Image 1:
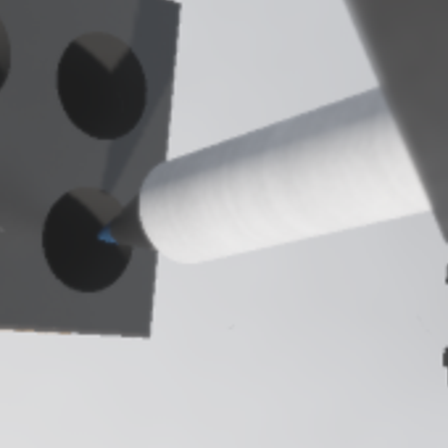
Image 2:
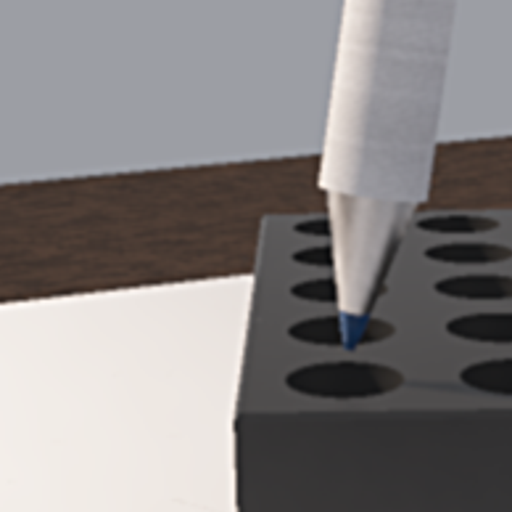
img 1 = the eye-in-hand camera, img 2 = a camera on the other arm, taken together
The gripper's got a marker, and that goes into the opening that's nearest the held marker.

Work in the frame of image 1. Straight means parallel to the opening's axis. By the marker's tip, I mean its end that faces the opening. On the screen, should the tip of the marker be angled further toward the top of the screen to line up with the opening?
Yes
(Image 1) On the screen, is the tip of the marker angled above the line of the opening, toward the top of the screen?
No
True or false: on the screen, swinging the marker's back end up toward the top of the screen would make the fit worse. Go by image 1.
True
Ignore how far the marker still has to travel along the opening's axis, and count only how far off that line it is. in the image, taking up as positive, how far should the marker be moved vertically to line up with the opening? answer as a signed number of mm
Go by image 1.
-0.9 mm
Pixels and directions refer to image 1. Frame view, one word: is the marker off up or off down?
up
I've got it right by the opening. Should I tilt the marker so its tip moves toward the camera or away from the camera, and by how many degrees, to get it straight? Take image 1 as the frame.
Tip toward the camera, 4°
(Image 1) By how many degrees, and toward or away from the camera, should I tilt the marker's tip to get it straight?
4 degrees, toward the camera.
